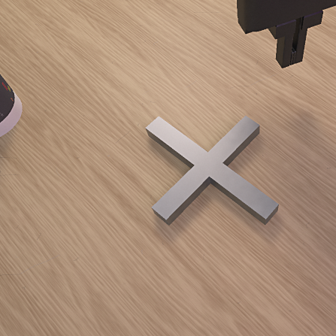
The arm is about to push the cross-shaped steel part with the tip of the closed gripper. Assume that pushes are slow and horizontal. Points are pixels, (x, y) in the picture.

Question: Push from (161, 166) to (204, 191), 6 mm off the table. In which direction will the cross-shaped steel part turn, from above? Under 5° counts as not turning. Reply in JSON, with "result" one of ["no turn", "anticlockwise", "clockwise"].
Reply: {"result": "anticlockwise"}
